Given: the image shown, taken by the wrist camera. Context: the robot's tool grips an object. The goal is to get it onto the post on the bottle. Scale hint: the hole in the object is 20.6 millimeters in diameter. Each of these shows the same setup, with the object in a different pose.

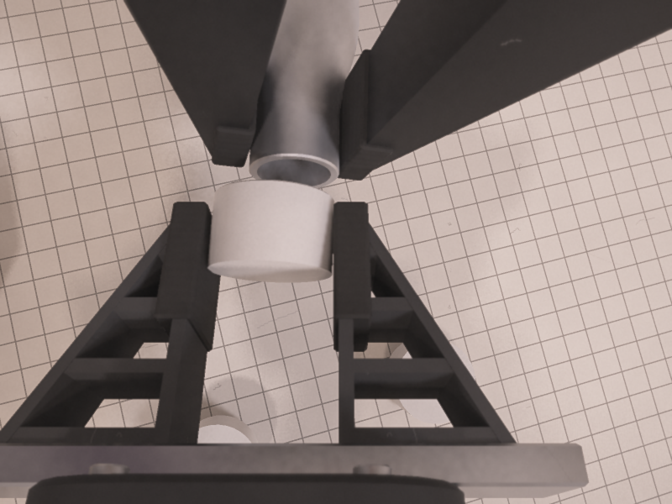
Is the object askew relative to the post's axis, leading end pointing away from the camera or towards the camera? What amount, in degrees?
towards, 2 deg
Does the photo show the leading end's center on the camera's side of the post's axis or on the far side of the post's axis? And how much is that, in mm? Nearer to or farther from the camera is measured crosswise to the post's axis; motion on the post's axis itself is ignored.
camera's side, 3.2 mm

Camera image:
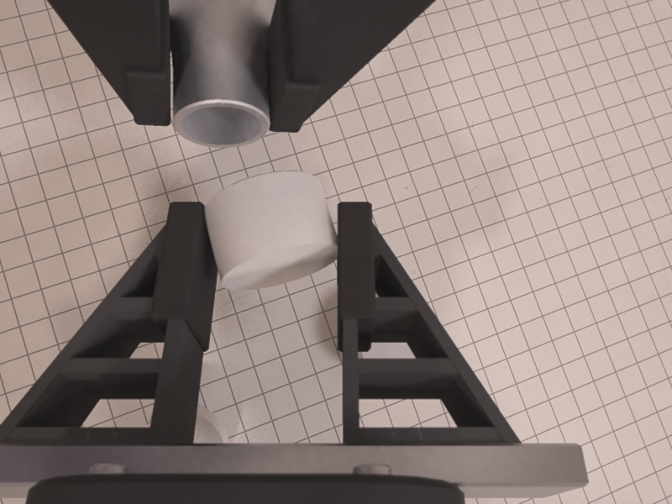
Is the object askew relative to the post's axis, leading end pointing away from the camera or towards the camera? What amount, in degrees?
away, 3 deg
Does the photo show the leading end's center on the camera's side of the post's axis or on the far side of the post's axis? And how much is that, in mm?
far side, 4.0 mm

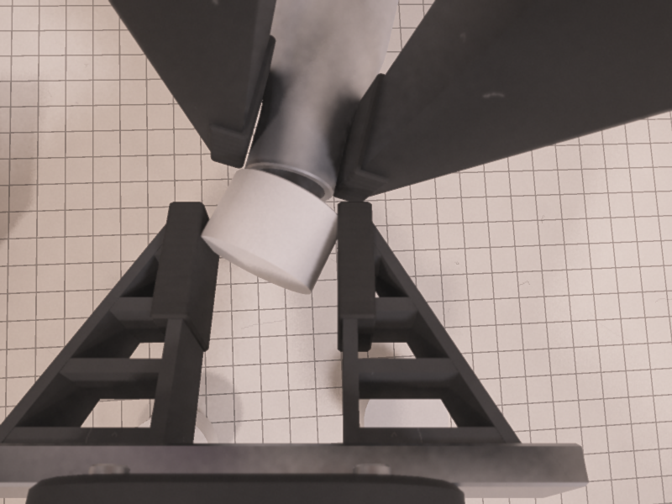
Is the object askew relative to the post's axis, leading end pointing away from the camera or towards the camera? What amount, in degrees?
towards, 2 deg
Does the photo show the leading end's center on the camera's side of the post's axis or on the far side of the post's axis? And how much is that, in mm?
camera's side, 1.8 mm

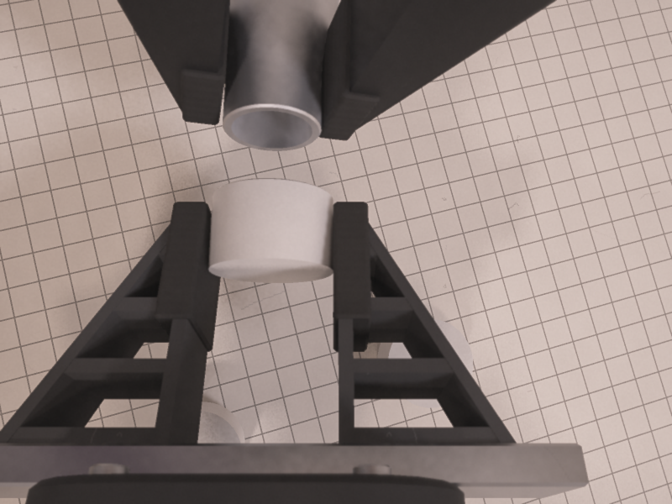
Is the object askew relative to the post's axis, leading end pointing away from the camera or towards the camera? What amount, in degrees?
towards, 1 deg
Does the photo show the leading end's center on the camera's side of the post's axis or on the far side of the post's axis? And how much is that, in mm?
far side, 7.5 mm
